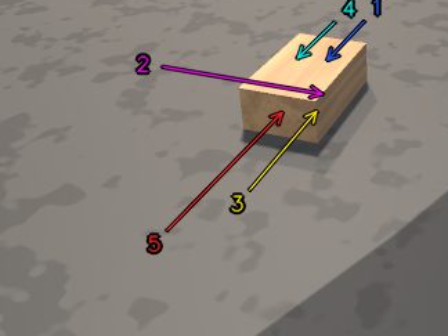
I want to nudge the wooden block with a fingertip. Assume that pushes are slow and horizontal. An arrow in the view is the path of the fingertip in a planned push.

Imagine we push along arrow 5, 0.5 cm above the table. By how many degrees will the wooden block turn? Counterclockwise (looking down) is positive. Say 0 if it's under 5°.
0
